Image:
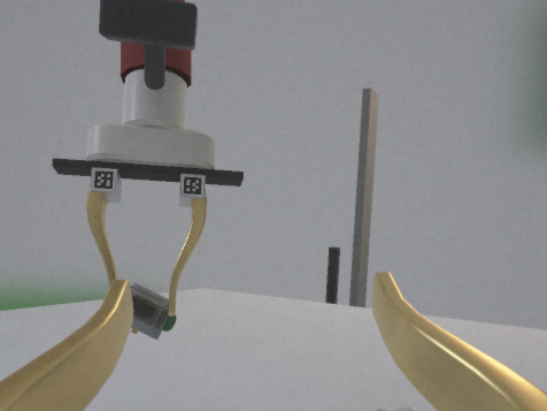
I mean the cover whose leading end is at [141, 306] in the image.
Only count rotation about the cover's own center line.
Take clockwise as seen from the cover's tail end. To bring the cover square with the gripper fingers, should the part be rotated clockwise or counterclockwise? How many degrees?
Clockwise, 24.1 deg
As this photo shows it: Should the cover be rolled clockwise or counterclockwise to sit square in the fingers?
Counterclockwise
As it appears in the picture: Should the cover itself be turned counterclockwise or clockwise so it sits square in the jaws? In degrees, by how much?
Counterclockwise, 24.1 deg
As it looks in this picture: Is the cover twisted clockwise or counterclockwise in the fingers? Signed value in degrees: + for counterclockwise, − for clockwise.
-24.1
